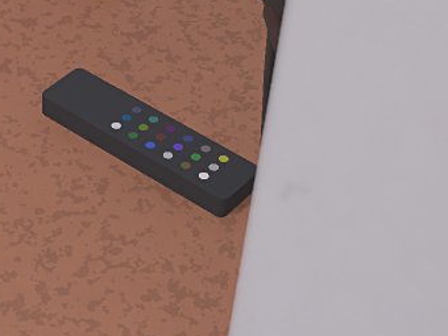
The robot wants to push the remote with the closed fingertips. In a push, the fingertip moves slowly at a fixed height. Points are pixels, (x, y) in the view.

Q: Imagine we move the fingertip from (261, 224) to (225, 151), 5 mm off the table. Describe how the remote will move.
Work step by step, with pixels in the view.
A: In the view, it goes mostly up.
The center of mass is at (146, 139).
The push's line passes right of the center of mass.
Pushing up, right of the center of mass, turns it counterclockwise.
Answer: It slides, and turns counterclockwise by about 20° (seen from above).
